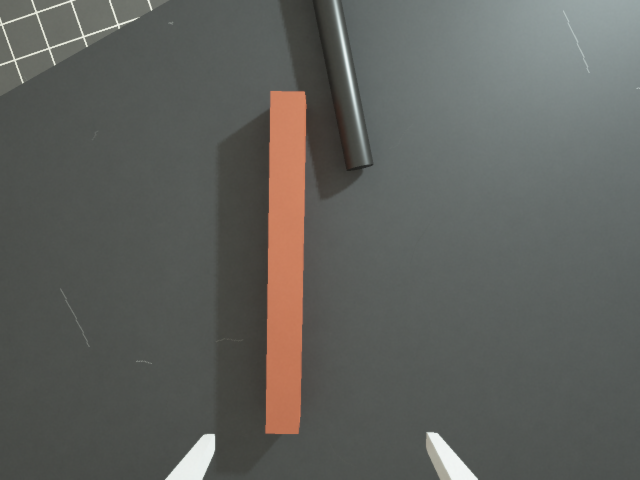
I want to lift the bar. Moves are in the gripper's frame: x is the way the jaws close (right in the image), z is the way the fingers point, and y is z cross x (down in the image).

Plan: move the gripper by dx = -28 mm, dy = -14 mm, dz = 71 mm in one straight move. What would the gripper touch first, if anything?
Nothing

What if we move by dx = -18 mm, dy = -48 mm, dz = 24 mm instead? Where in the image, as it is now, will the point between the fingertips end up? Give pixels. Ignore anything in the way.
(276, 292)
